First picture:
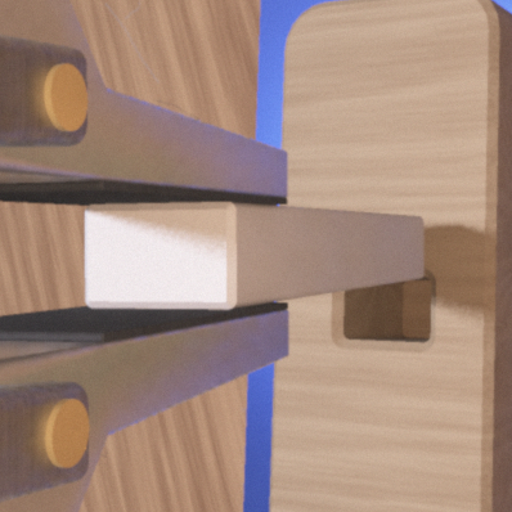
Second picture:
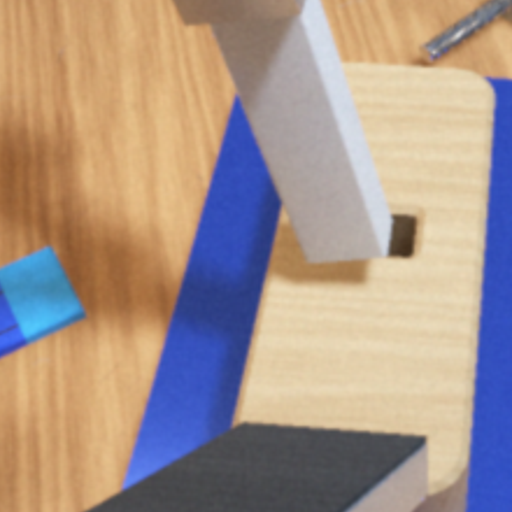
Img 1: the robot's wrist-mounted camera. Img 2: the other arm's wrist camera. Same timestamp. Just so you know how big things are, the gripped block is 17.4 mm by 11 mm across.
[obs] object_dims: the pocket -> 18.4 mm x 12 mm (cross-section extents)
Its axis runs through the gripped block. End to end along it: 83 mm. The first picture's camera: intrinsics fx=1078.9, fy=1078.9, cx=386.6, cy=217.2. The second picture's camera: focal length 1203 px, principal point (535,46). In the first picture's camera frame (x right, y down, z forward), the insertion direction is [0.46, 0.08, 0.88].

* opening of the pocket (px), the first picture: (382,308)
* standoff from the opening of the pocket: 9.3 mm
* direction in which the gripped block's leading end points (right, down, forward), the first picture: [0.27, 0.02, 0.96]
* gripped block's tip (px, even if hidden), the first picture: (377,247)

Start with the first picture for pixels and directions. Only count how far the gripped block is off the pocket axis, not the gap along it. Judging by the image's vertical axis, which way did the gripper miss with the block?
Up

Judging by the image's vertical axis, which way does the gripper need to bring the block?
Down
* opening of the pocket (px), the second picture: (374,229)
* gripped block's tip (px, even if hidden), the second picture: (350,242)
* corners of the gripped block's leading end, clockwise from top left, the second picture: (317,228), (389,222), (384,257), (310,262)
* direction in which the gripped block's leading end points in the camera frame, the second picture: [0.14, 0.76, 0.63]
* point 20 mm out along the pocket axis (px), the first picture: (327,307)

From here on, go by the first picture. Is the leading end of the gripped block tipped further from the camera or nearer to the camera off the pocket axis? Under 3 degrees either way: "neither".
further

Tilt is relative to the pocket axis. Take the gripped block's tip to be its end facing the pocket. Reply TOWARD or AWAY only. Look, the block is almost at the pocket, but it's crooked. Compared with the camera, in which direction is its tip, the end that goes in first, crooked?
AWAY
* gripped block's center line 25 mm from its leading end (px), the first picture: (332,249)
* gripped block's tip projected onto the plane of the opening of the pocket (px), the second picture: (352,268)

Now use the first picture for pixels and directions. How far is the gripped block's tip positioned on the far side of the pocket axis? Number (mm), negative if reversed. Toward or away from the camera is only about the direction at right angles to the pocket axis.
-3.0

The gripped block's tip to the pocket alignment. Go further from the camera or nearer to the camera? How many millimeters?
further, 3.0 mm
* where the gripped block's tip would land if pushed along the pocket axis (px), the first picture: (400,250)

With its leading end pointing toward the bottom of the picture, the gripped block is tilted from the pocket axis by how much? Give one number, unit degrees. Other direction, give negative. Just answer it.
-3.2
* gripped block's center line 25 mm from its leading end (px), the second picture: (319,160)

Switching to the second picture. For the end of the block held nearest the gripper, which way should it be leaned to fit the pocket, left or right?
right

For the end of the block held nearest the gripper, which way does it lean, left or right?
left
